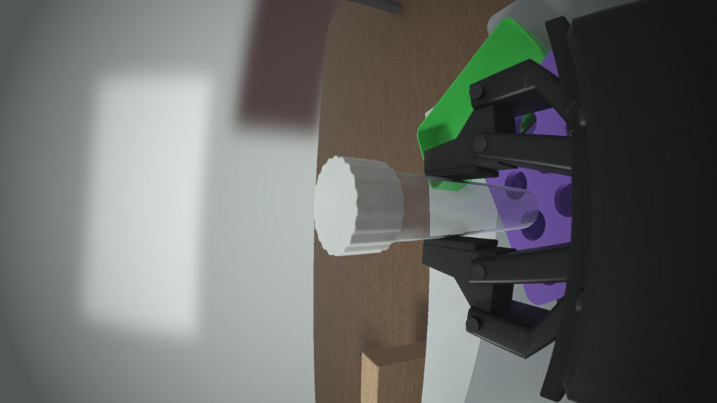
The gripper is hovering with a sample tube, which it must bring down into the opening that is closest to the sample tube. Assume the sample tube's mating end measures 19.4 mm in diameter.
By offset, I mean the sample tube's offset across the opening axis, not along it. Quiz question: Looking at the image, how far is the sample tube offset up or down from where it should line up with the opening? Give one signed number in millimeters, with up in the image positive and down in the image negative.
-8 mm
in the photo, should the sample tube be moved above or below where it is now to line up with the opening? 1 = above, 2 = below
1
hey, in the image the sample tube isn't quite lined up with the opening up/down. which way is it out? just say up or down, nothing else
down
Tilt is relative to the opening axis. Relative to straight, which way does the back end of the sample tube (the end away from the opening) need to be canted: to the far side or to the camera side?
Far side
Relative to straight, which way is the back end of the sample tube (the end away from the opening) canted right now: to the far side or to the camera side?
Camera side
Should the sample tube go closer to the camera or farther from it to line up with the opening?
Closer
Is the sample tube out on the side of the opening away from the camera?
Yes
